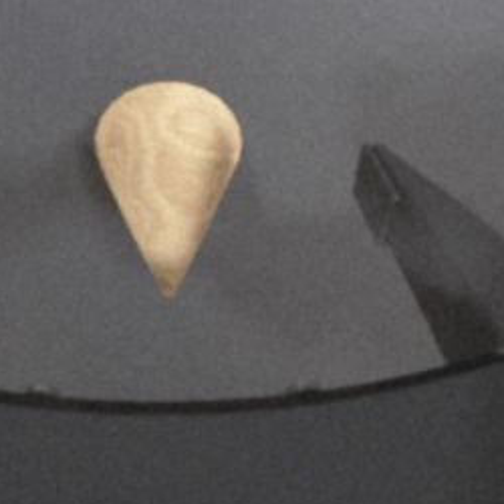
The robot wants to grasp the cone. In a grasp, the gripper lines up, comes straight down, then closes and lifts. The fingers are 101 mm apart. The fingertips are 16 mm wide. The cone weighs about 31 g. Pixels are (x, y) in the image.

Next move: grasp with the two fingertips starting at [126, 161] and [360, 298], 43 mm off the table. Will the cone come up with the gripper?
No.
